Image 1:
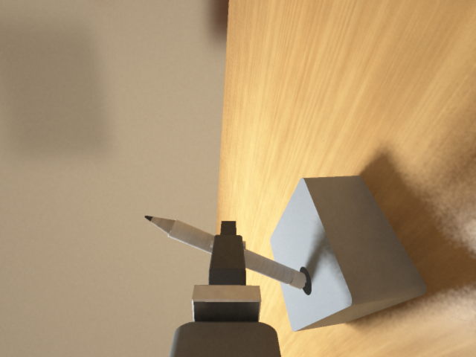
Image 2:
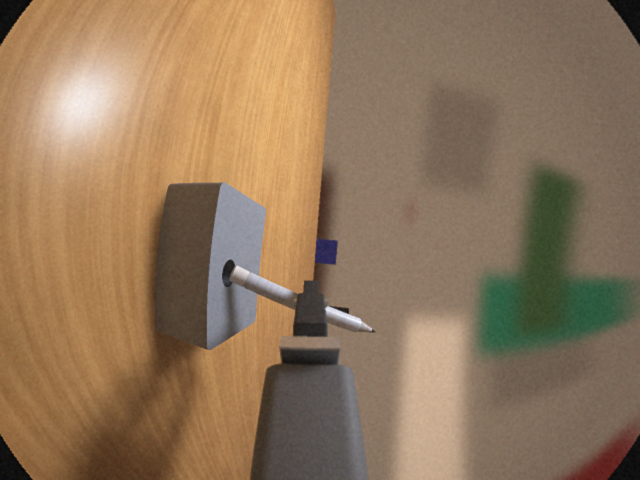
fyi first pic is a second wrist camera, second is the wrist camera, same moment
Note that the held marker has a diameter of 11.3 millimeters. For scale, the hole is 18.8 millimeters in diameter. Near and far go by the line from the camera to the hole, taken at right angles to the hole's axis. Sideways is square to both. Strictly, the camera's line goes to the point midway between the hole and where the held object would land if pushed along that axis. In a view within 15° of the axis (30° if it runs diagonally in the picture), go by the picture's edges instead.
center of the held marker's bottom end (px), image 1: (301, 281)
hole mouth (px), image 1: (305, 280)
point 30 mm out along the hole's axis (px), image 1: (264, 285)
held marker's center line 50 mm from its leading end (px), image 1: (239, 255)
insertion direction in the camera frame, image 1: [0.98, -0.04, 0.19]
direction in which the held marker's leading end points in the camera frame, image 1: [0.88, 0.43, 0.21]
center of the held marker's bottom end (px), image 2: (232, 272)
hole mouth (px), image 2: (229, 273)
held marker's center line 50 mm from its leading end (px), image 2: (299, 303)
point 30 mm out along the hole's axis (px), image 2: (271, 279)
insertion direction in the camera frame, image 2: [-0.99, -0.09, 0.12]
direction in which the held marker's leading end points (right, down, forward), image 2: [-0.88, -0.44, -0.21]
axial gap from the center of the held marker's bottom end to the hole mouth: 0.002 m
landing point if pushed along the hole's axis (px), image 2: (229, 272)
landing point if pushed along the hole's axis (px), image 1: (304, 281)
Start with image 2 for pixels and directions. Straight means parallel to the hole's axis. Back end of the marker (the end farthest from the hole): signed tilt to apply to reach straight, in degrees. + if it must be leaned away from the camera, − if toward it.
-23°
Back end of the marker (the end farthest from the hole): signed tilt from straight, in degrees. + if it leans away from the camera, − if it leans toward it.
23°
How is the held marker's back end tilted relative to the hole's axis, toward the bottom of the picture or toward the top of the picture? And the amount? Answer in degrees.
down, 17°
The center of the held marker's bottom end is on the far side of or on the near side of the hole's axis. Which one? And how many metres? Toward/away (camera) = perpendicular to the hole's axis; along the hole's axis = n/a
0.000 m
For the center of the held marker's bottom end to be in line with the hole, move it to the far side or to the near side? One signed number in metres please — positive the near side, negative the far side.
0.000
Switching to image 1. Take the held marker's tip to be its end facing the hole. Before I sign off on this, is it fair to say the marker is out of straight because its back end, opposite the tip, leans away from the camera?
No
